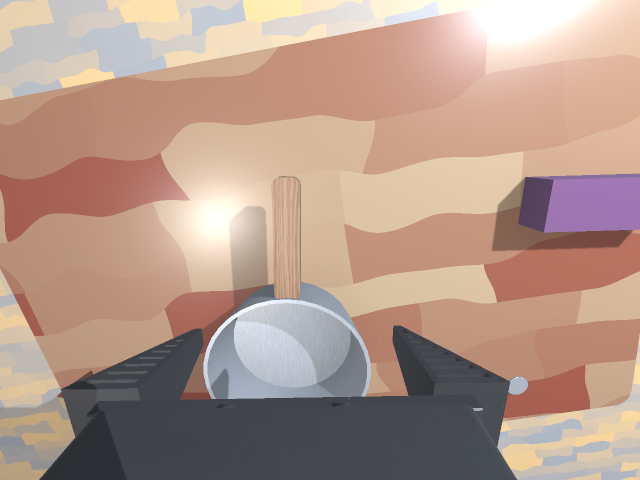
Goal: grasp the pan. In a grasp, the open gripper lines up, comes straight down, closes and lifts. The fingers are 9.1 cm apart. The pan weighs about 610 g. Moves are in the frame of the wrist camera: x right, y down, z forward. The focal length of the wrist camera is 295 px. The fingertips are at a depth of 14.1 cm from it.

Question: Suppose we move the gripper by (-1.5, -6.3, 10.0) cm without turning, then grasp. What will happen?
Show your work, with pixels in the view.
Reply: Open fingertips: (233, 219) and (344, 218)
Their height above the table: 4.8 cm
Way in: clear.
The fingers overlap it by 0.6 cm from their tips.
Width at the pads: 2.1 cm
Once gripped, the pads press on it head-on.
Weight: about 610 g
Center of mass: (291, 344), 13.8 cm horizontally from the middle of where it's gripped
That's more twist than the pads can resist.
Answer: It swings in the fingers, since they grip too far from its center of mass.
